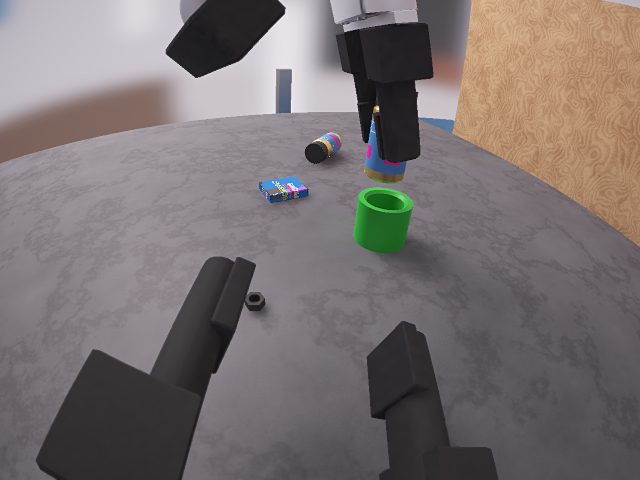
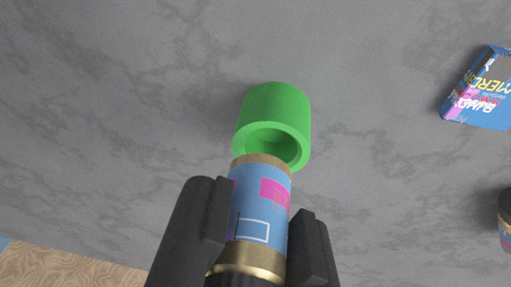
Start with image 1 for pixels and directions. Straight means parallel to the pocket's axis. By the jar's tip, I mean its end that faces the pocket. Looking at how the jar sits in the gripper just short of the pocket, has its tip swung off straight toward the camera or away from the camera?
Its tip has swung 3.0° toward the camera.
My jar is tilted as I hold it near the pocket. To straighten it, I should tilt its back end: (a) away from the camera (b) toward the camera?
b
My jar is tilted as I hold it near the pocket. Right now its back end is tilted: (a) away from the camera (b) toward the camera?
a
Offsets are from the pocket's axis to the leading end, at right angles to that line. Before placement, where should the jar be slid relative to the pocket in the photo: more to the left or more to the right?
It should be slid more to the right.
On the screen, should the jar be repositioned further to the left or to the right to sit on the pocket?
It should be repositioned further to the right.
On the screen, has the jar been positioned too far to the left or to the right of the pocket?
It has been positioned too far to the left.
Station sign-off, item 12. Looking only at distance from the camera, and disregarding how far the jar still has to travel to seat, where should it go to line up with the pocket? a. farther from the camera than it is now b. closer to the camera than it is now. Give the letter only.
a
